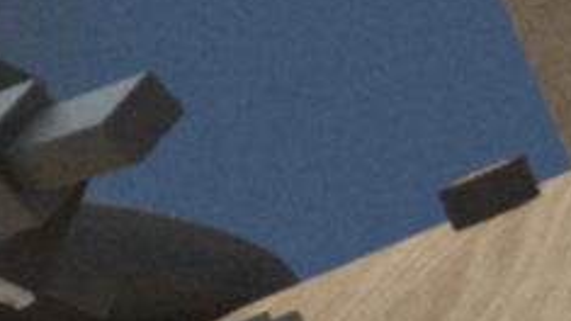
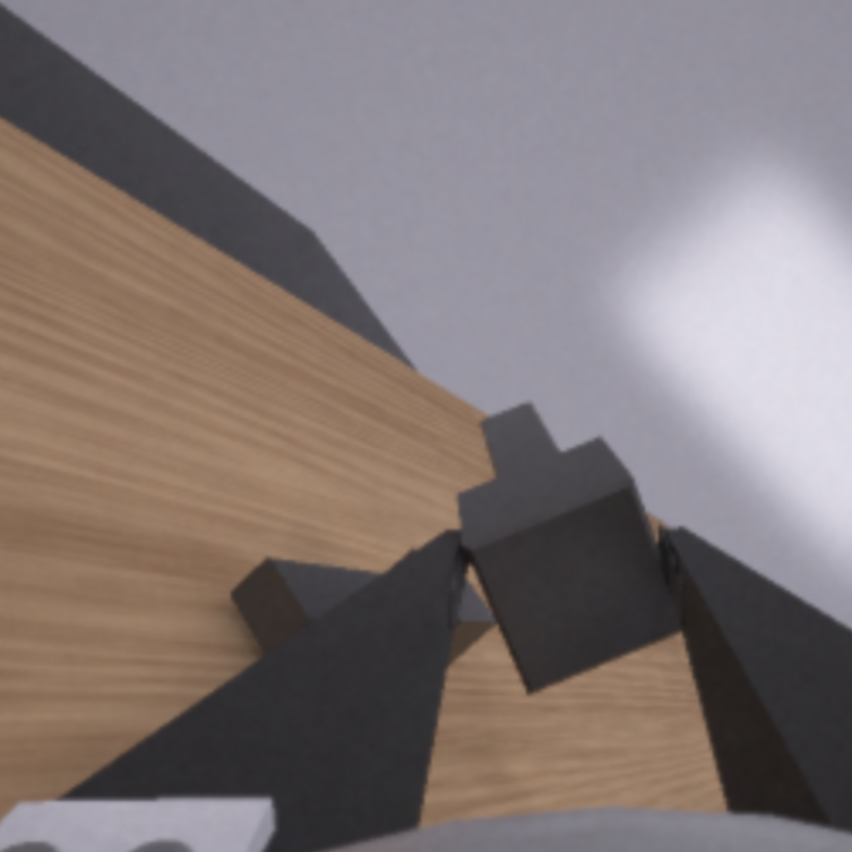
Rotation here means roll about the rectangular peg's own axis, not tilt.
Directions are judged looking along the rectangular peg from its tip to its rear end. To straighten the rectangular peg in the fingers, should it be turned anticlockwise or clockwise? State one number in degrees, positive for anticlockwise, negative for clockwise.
20
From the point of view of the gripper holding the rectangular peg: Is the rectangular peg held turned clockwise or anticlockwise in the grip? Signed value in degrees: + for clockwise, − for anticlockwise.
-20
